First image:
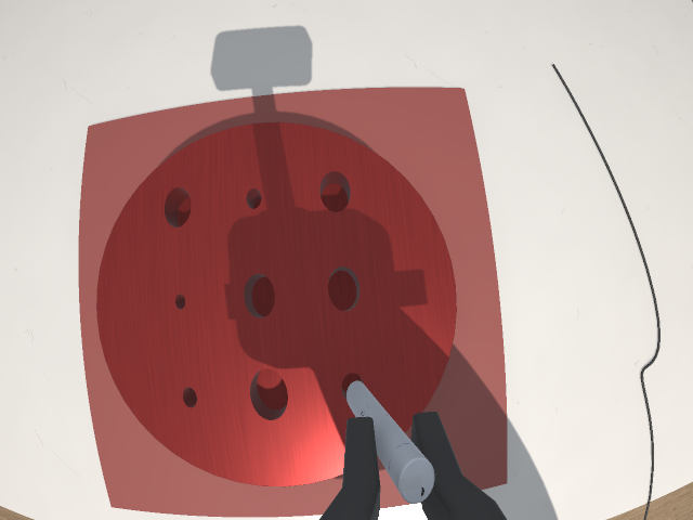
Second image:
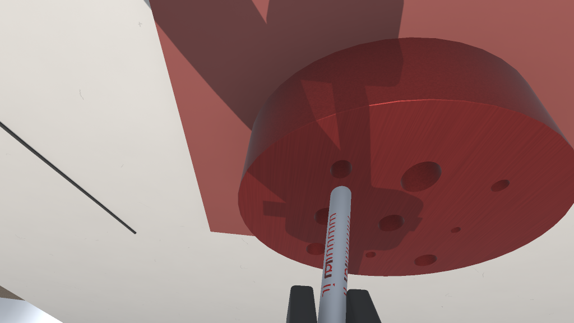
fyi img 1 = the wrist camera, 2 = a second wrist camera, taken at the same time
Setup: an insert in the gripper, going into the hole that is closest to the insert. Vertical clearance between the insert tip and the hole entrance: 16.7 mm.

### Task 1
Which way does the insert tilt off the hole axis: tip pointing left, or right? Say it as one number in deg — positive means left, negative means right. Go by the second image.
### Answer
-5
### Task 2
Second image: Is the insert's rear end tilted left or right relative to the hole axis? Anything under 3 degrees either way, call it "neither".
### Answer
Left
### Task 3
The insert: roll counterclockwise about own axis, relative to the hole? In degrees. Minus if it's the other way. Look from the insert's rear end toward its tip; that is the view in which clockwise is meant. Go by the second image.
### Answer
-2
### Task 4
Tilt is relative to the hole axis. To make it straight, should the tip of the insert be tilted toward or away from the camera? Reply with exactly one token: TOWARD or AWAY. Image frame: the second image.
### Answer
TOWARD
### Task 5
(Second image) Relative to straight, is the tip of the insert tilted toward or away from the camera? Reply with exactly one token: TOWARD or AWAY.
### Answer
AWAY
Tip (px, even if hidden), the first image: x=356, y=395
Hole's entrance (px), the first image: x=353, y=388
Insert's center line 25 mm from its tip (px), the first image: x=367, y=411
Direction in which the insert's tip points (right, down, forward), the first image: [-0.16, 0.06, 0.99]
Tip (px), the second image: x=340, y=194
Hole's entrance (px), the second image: x=341, y=169
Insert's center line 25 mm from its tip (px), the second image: x=337, y=236
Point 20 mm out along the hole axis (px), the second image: x=342, y=200
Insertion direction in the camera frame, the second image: [0.08, -0.76, 0.65]
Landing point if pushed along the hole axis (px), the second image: x=339, y=169
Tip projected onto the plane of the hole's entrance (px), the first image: x=354, y=388
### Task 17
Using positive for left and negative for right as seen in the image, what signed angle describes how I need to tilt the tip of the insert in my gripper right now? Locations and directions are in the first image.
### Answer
-6°
